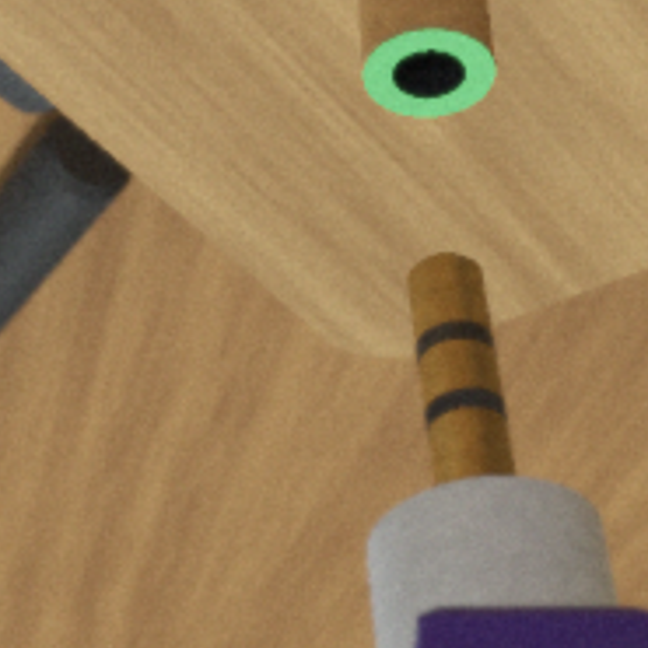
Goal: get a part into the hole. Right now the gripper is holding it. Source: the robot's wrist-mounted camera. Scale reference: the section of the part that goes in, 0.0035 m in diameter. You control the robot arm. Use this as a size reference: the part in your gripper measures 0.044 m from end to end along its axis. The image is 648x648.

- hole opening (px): [429, 73]
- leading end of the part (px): [443, 268]
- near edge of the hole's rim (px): [427, 49]
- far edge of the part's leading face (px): [444, 284]
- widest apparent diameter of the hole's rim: 75 px
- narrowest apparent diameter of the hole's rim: 49 px
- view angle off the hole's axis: 49°
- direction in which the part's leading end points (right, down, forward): [-0.06, -0.68, 0.73]
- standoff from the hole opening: 11 mm
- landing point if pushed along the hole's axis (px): [428, 81]
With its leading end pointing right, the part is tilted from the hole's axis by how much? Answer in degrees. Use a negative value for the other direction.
-3
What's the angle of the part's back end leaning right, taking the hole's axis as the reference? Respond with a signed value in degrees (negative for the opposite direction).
3
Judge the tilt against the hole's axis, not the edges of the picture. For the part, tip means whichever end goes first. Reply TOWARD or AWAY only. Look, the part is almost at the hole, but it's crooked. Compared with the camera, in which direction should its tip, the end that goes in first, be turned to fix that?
TOWARD
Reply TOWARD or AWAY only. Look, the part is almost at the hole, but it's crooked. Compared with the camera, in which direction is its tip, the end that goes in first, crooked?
AWAY
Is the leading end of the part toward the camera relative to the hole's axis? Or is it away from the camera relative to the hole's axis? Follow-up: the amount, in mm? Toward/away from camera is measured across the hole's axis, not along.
away, 1 mm
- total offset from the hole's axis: 1 mm
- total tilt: 4°
